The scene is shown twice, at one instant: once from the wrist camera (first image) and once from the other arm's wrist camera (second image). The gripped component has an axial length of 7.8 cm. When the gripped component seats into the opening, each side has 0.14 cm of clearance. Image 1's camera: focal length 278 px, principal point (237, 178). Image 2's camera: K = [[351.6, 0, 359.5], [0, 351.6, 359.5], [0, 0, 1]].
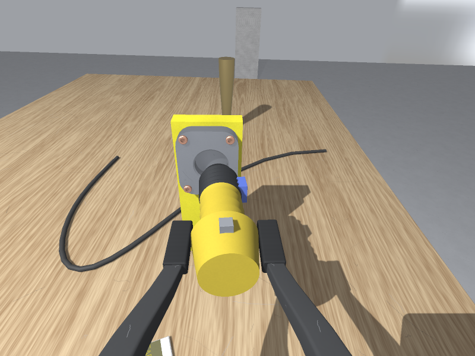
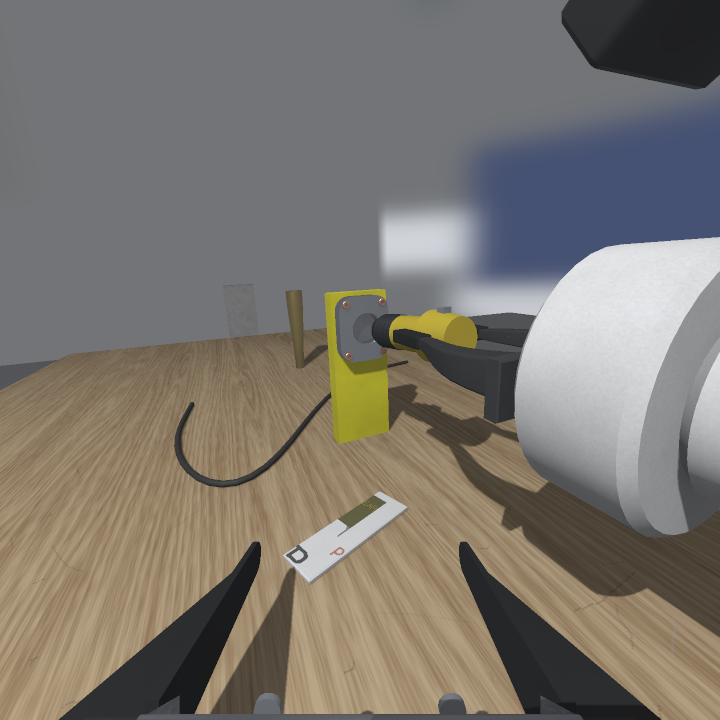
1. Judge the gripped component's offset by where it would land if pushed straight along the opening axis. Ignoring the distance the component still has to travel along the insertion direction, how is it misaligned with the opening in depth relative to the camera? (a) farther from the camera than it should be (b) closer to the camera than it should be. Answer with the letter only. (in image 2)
a
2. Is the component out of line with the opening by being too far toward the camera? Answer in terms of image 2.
No
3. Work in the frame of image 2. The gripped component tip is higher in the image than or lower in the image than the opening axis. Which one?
Higher
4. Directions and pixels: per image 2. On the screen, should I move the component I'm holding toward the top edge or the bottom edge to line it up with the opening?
bottom
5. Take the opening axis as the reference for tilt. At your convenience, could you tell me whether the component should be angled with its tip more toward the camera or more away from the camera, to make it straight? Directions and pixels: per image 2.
Away
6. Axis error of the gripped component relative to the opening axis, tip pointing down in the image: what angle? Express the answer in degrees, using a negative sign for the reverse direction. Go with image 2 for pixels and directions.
5
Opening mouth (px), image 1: (211, 165)
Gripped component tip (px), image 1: (218, 176)
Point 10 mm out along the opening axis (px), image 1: (210, 173)
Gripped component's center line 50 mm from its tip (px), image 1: (223, 228)
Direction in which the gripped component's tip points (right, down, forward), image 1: [-0.11, -0.50, 0.86]
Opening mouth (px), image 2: (367, 328)
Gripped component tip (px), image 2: (382, 330)
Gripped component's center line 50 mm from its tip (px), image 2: (426, 335)
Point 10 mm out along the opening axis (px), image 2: (373, 330)
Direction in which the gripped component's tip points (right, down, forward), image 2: [-0.48, -0.13, 0.86]
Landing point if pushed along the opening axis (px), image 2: (373, 327)
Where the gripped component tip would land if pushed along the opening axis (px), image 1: (218, 165)
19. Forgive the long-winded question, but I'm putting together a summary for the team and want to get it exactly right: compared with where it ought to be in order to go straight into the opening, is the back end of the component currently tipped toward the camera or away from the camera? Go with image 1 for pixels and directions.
Toward
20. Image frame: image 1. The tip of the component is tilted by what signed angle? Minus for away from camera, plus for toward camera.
-4°
